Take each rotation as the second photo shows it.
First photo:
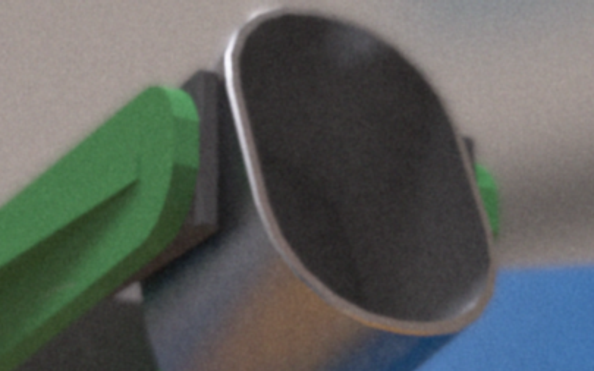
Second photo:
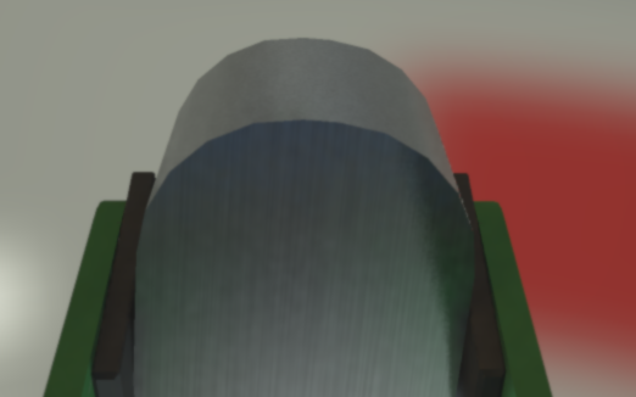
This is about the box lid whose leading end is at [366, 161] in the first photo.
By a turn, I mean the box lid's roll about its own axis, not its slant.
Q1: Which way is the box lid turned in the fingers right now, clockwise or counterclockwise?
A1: Clockwise

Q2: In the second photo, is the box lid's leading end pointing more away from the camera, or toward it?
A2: Away

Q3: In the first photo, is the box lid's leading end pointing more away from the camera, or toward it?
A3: Toward
